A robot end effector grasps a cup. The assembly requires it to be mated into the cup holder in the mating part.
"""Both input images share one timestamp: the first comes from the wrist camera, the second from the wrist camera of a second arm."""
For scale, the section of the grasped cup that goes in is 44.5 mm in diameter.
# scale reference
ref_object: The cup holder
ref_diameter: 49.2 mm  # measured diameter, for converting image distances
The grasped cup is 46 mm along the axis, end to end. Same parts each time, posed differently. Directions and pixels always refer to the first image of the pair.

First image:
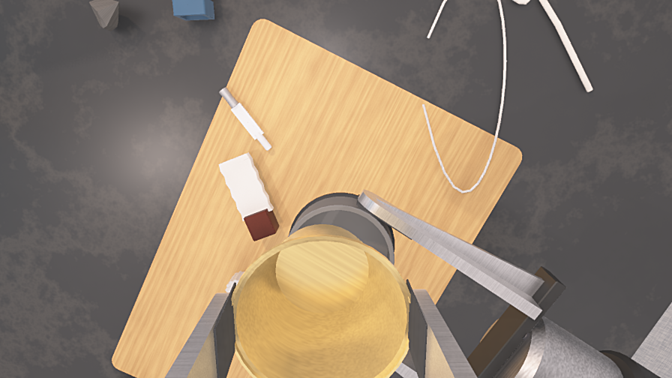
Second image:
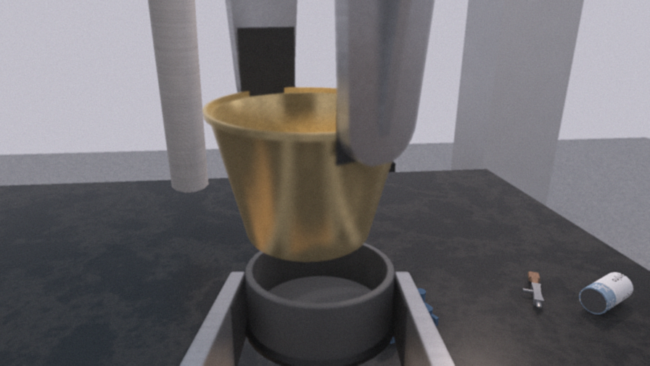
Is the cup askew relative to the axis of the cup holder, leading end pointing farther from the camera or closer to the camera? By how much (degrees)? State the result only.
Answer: Closer, 1°
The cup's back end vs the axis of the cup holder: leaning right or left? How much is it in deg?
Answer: Right, 6°
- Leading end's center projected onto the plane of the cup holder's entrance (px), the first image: (324,260)

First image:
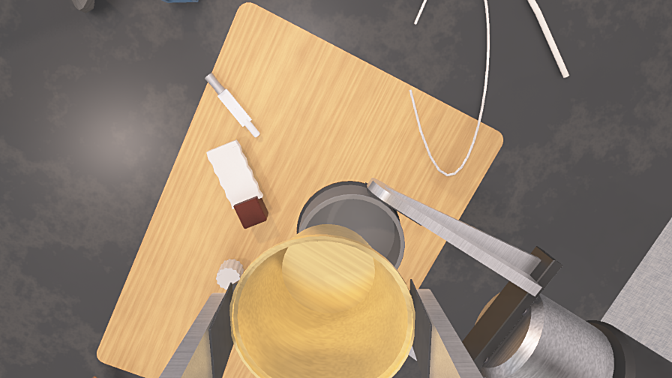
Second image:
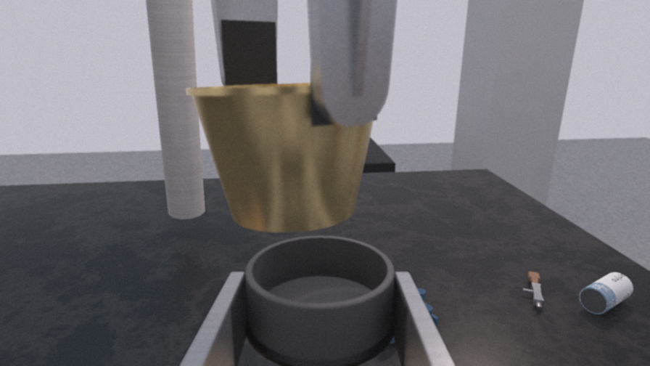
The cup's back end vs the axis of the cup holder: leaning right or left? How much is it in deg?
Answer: Left, 3°
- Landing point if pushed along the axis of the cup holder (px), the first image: (328,254)

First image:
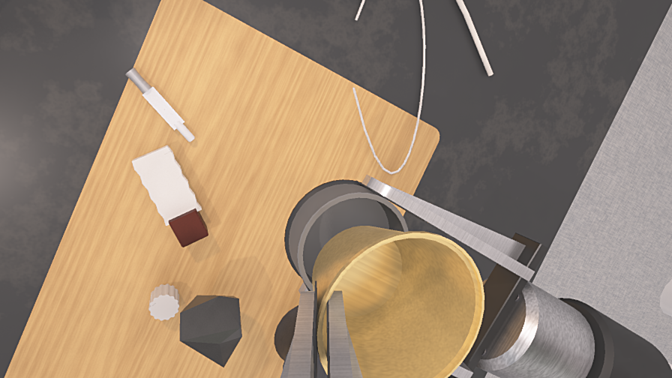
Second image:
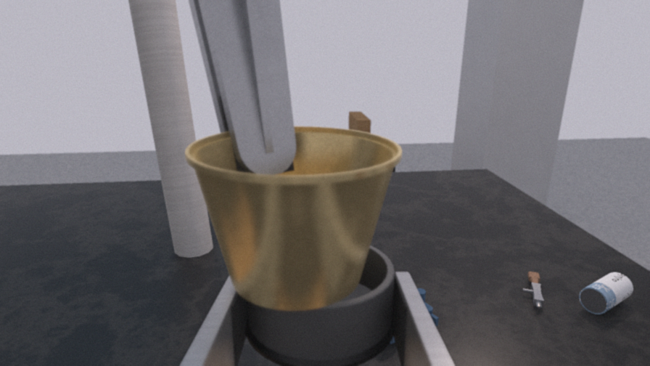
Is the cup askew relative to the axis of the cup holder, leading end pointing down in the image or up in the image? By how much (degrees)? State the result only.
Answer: 0°
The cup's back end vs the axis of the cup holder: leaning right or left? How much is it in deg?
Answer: Right, 1°
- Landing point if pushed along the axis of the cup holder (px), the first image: (358,271)

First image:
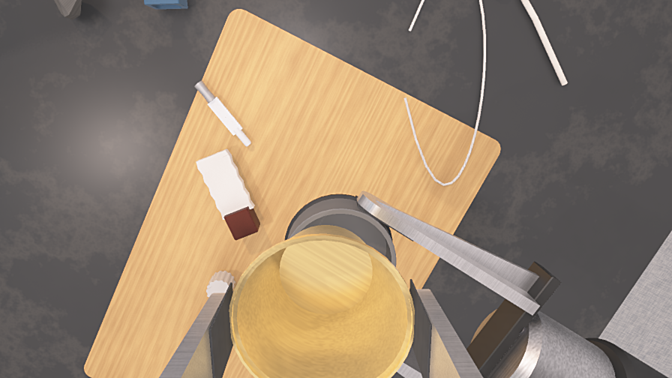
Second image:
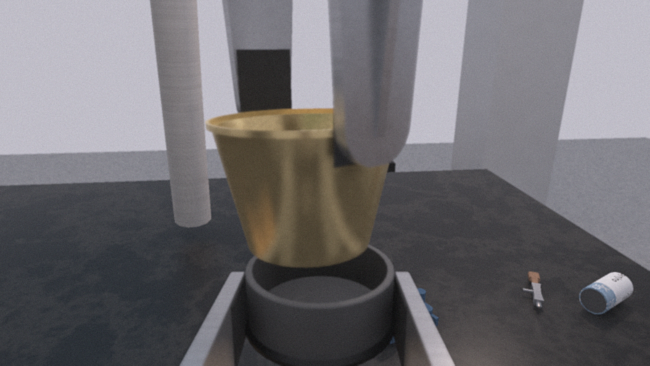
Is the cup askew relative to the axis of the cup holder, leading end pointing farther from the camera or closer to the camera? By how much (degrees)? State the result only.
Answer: 0°
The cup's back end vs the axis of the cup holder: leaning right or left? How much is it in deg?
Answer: Left, 2°
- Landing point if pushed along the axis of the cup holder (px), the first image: (325,264)

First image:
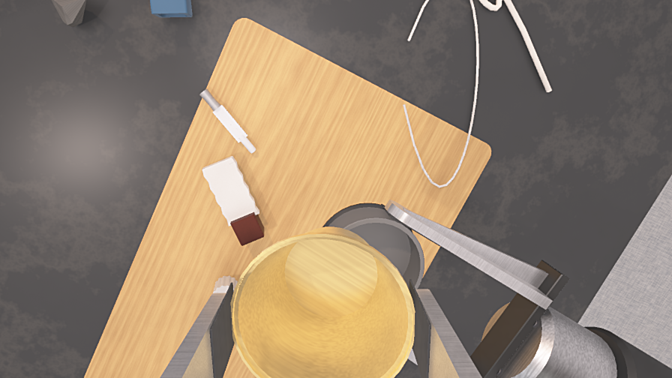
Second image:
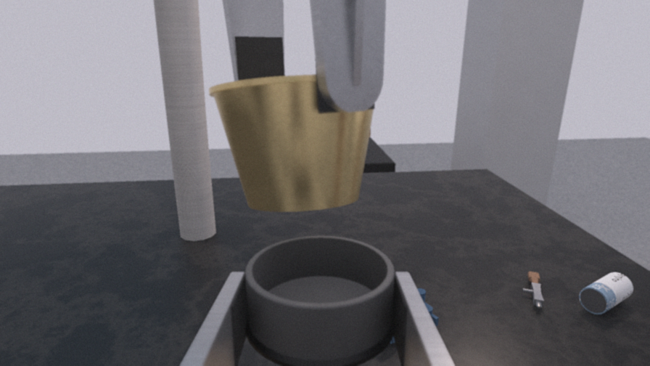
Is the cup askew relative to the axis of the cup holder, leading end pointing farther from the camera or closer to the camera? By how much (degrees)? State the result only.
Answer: Farther, 6°
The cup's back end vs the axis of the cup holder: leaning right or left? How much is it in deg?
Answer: Left, 9°
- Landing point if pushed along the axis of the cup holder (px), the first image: (327,258)

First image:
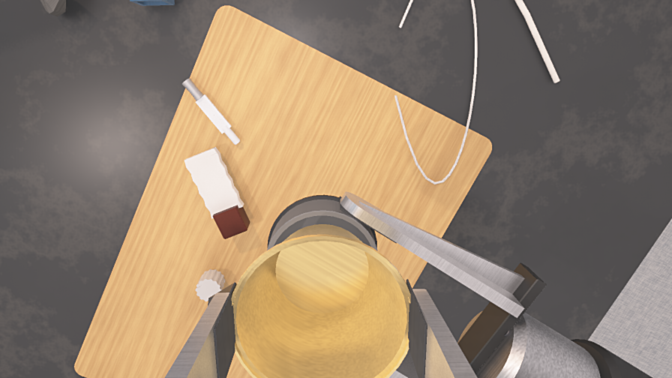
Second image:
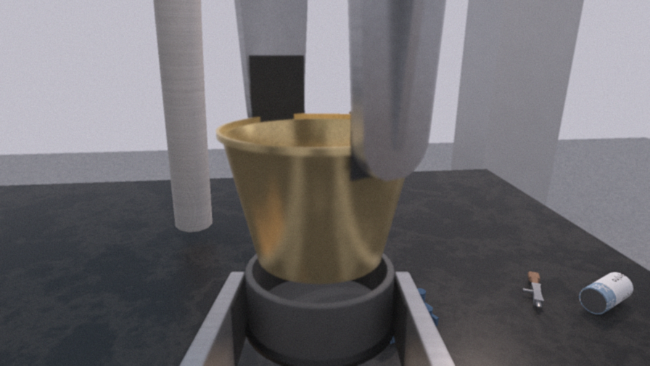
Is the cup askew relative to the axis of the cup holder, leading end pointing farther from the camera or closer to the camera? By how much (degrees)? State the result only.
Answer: 0°
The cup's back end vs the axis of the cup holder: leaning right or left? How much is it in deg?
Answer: 0°
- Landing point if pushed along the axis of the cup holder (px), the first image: (322,265)
